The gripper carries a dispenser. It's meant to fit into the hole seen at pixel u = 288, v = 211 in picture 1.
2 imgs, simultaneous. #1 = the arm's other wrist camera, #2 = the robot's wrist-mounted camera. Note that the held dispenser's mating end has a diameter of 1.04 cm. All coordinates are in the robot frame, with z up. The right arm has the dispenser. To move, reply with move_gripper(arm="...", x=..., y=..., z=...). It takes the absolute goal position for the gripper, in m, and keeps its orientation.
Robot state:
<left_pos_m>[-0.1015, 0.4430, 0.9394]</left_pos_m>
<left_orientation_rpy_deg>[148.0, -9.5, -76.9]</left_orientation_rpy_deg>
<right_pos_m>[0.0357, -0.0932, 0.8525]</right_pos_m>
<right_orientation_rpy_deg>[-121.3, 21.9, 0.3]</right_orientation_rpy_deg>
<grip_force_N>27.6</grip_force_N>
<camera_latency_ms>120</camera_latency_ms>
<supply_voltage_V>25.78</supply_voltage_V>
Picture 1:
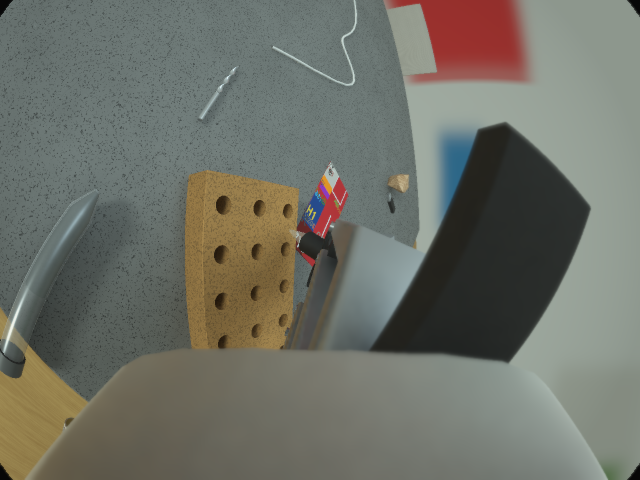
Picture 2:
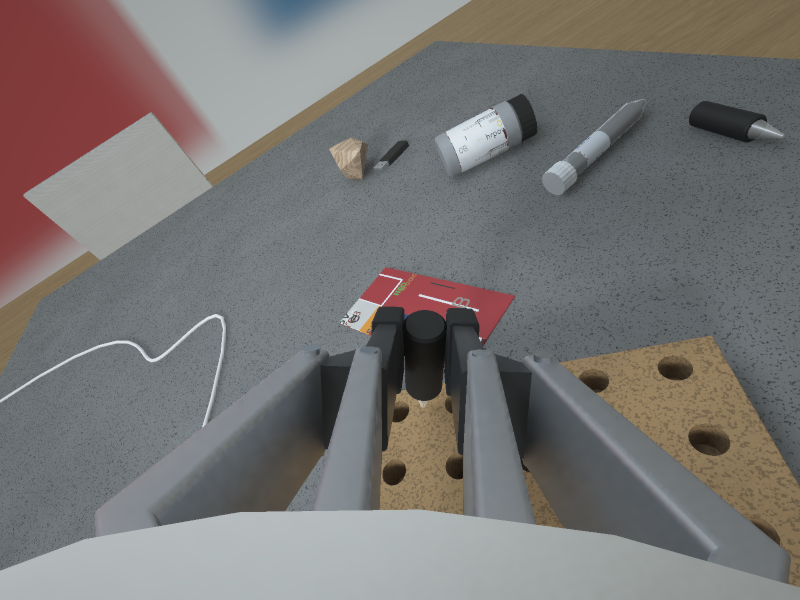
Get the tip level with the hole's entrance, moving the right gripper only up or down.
move_gripper(arm="right", x=0.0357, y=-0.0932, z=0.8484)
